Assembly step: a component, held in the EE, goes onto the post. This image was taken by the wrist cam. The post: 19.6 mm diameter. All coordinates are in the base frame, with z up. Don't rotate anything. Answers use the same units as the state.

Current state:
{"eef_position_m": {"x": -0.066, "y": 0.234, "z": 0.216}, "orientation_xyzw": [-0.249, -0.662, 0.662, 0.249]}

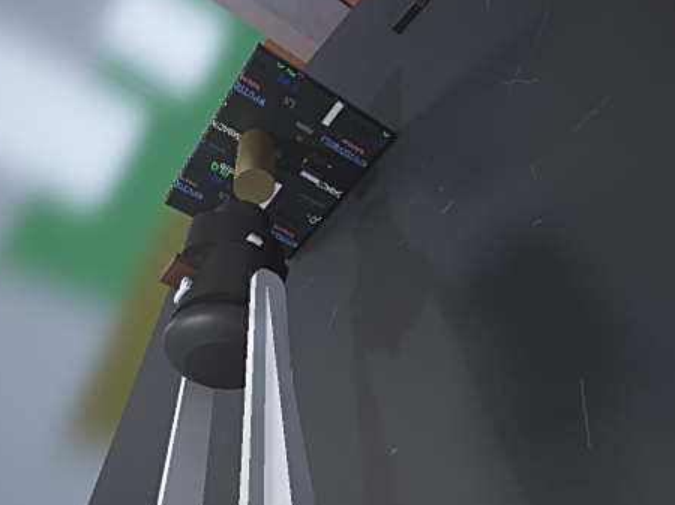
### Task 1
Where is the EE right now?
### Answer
{"x": -0.066, "y": 0.234, "z": 0.216}
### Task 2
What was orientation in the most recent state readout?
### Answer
[-0.249, -0.662, 0.662, 0.249]
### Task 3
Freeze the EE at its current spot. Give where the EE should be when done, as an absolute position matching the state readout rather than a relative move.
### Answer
{"x": -0.066, "y": 0.234, "z": 0.216}
